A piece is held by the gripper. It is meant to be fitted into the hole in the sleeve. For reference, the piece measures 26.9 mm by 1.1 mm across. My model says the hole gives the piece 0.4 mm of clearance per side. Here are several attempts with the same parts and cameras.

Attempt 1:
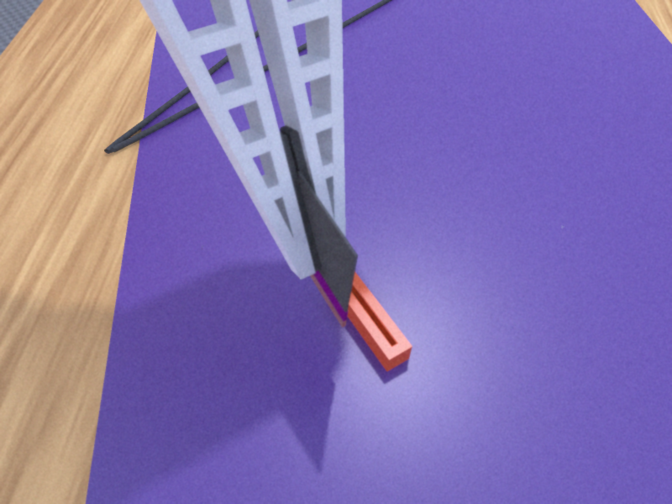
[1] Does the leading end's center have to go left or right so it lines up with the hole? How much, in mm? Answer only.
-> Right, 14.8 mm

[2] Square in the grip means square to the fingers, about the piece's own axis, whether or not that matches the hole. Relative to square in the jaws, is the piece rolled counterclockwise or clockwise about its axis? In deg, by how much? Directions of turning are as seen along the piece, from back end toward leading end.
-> 0.0°

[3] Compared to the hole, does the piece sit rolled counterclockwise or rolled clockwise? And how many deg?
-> Clockwise, 0.8°

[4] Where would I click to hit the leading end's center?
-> (320, 289)

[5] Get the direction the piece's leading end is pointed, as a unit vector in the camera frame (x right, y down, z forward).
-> [-0.06, 0.51, 0.86]

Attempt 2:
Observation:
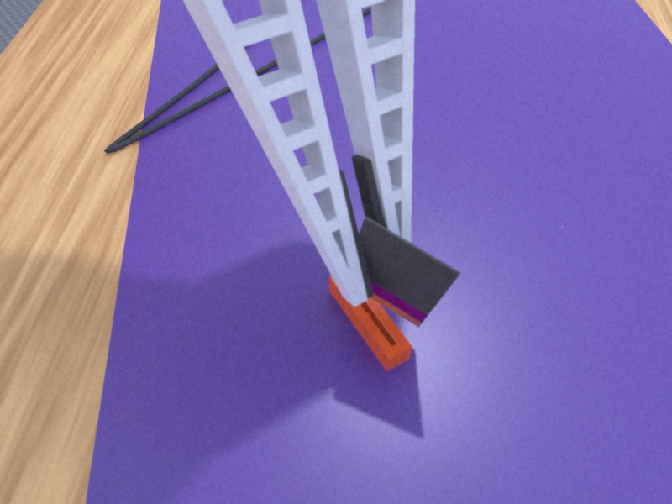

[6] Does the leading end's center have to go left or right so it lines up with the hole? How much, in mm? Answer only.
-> Left, 3.6 mm

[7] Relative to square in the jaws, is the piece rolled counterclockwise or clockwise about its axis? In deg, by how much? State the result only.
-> Counterclockwise, 27.6°

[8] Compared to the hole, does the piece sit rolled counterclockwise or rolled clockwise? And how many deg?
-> Counterclockwise, 27.6°

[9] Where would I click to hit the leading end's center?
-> (381, 302)

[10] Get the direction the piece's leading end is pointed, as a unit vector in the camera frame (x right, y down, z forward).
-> [-0.11, 0.44, 0.89]

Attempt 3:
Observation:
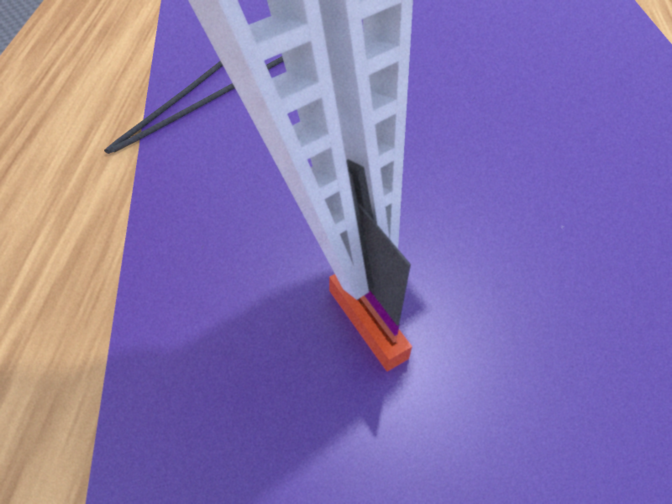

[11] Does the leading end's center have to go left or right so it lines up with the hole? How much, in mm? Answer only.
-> Left, 0.3 mm

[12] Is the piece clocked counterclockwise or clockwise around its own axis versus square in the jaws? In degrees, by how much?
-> Clockwise, 6.1°

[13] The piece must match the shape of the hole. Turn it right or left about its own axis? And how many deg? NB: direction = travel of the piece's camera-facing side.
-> 0.0°

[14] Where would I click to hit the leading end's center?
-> (369, 308)

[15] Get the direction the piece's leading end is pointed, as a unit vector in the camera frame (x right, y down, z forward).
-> [0.00, 0.60, 0.80]

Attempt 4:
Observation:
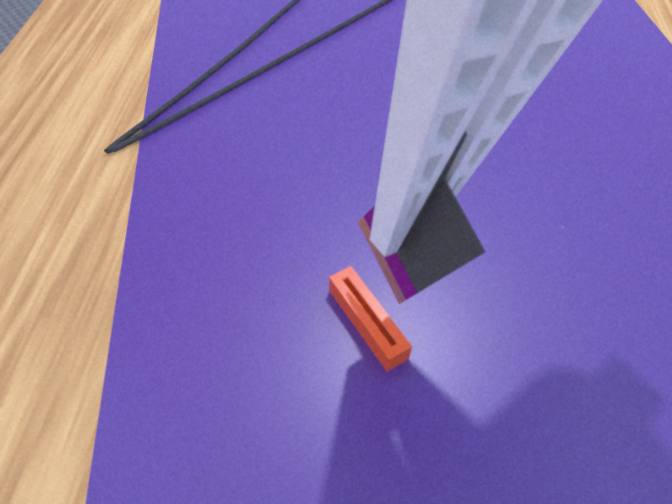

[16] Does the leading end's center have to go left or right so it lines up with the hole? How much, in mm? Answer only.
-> Left, 1.5 mm

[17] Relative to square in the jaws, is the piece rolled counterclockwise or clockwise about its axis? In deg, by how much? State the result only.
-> Clockwise, 2.4°

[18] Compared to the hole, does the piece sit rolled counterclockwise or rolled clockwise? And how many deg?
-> Clockwise, 0.6°

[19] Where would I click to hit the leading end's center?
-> (379, 262)

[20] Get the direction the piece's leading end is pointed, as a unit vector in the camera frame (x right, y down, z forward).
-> [-0.39, 0.37, 0.84]

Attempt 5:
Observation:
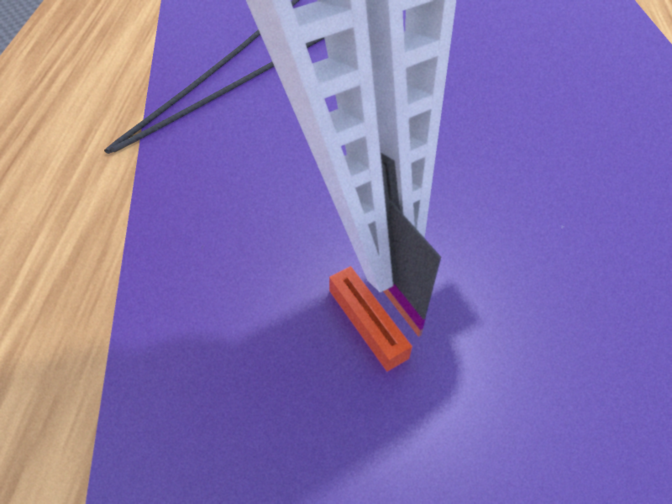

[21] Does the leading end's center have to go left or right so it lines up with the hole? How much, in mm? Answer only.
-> Left, 7.3 mm

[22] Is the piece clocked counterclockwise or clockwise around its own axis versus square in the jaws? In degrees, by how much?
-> 0.0°

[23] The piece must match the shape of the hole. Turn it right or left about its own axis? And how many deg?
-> Right, 0.2°

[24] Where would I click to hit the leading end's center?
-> (394, 302)

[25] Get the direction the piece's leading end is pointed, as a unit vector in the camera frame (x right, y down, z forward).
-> [0.00, 0.60, 0.80]

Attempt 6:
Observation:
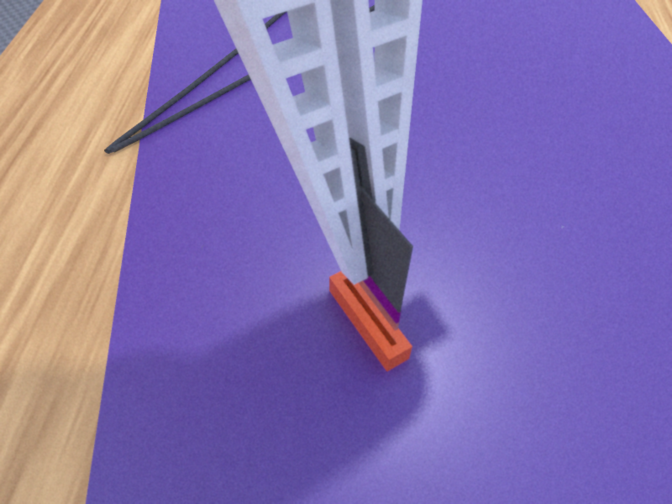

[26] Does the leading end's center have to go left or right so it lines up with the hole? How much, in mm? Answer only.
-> 0.0 mm

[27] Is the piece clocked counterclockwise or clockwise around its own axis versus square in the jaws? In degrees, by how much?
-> 0.0°

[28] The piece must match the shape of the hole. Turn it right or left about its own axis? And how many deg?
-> 0.0°

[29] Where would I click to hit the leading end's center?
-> (370, 295)

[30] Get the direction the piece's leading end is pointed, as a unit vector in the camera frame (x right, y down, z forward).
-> [0.00, 0.60, 0.80]

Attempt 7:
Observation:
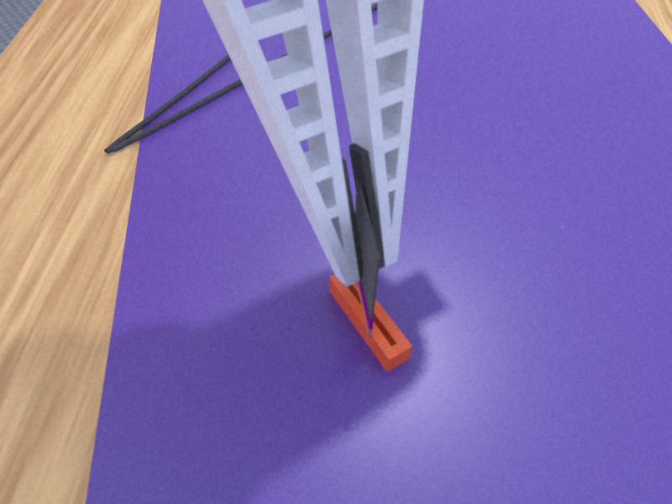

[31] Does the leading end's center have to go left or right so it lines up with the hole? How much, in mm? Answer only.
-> Right, 2.6 mm

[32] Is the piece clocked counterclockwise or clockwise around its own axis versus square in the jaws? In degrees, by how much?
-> Clockwise, 21.8°

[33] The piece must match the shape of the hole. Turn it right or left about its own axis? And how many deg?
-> Right, 21.8°

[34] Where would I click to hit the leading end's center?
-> (361, 298)

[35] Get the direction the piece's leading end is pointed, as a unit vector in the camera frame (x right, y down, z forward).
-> [0.00, 0.60, 0.80]

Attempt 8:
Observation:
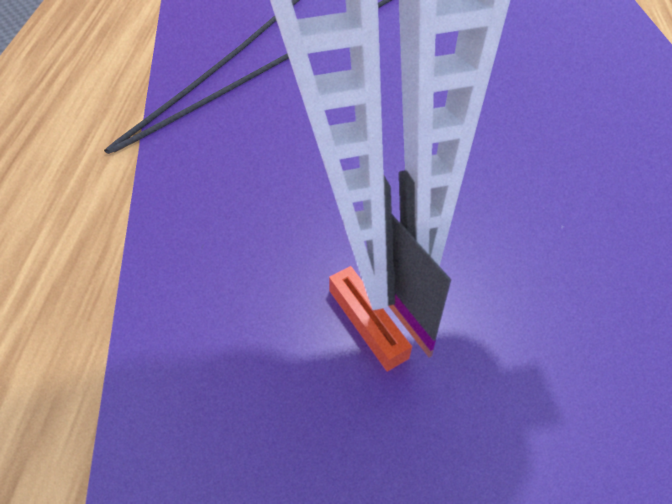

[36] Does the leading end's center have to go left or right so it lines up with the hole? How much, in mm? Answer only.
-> Left, 10.9 mm

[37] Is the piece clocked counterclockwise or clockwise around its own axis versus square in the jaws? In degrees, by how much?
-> Counterclockwise, 19.4°

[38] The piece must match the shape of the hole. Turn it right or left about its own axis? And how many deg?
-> Left, 0.1°

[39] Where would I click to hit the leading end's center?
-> (403, 322)

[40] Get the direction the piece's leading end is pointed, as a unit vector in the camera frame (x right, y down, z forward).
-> [0.02, 0.61, 0.79]
